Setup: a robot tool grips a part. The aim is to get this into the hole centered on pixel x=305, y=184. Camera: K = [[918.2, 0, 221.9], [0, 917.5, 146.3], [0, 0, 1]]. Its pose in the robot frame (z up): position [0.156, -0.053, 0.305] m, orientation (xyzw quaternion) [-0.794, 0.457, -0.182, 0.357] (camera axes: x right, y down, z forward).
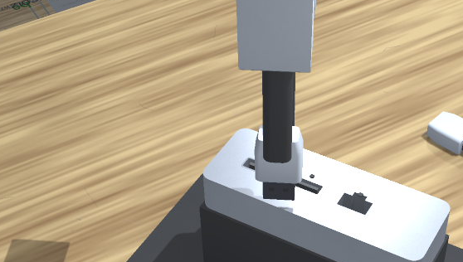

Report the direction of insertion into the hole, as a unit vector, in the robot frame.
[0.00, 0.00, -1.00]
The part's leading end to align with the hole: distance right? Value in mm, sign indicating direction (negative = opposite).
10.2
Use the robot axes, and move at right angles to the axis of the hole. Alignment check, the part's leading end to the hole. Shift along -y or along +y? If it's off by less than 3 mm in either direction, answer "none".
-y
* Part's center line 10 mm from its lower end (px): (278, 177)
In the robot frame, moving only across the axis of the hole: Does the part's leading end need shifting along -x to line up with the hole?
No
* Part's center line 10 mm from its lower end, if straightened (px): (279, 177)
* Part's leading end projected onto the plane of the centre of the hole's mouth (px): (278, 202)
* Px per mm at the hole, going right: 2.6
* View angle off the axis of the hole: 45°
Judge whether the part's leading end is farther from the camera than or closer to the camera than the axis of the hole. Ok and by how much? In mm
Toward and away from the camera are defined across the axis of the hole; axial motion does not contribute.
9.6 mm closer
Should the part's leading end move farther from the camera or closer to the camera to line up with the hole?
Farther
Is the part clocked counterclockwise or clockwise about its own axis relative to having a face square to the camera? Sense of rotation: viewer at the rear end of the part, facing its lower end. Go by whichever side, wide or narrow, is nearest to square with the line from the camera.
Clockwise
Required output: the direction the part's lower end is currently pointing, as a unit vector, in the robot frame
[0.01, 0.00, -1.00]
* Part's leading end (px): (279, 195)
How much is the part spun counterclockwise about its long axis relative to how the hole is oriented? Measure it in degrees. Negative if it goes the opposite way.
24
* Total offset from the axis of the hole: 14.1 mm
